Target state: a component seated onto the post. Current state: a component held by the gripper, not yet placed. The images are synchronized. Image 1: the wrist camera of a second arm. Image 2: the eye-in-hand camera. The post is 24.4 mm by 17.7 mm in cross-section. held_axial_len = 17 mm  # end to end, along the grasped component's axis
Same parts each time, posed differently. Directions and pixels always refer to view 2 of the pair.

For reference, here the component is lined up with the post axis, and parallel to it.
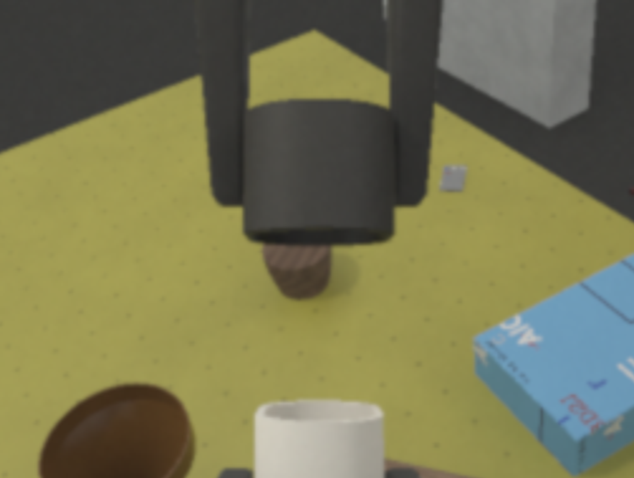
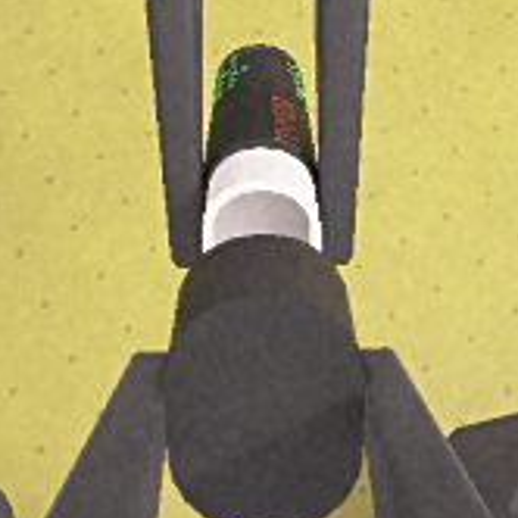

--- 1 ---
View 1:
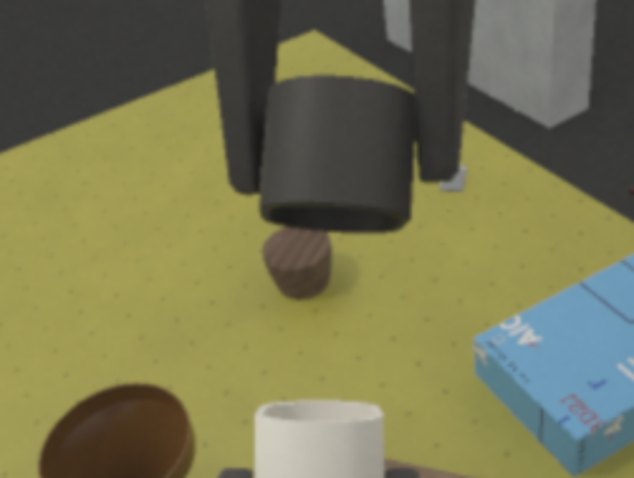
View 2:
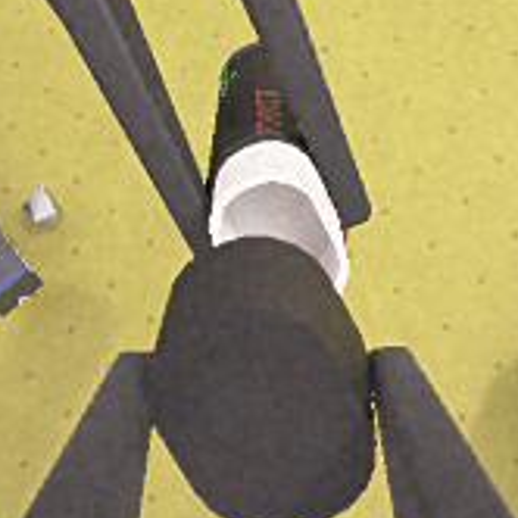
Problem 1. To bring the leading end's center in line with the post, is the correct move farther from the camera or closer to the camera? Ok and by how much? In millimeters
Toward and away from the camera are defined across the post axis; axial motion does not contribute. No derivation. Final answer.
Closer, 0.2 mm

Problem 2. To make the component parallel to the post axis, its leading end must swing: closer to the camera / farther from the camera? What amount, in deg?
Farther, 3°

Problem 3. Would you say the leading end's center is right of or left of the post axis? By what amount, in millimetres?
Left, 2.2 mm

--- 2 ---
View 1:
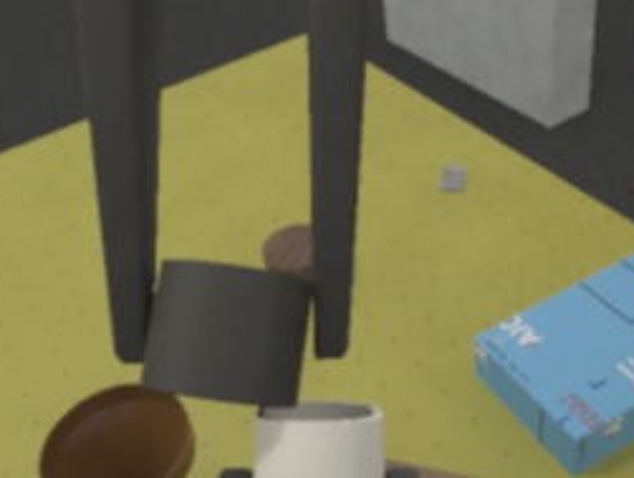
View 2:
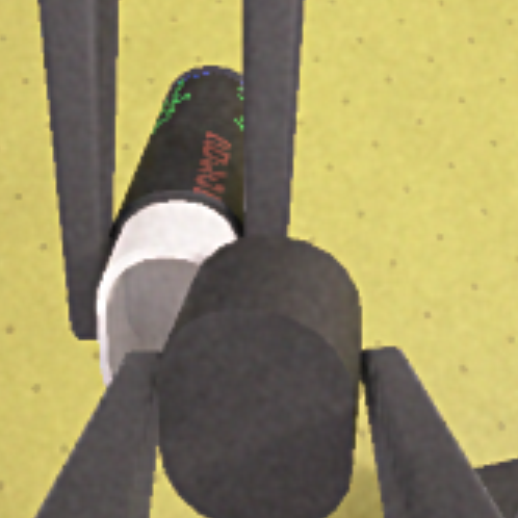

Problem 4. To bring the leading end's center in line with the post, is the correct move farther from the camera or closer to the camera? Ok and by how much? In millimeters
Farther, 2.6 mm

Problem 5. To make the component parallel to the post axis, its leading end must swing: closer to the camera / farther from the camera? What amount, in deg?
Farther, 5°

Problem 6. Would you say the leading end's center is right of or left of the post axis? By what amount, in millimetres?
Right, 13.7 mm
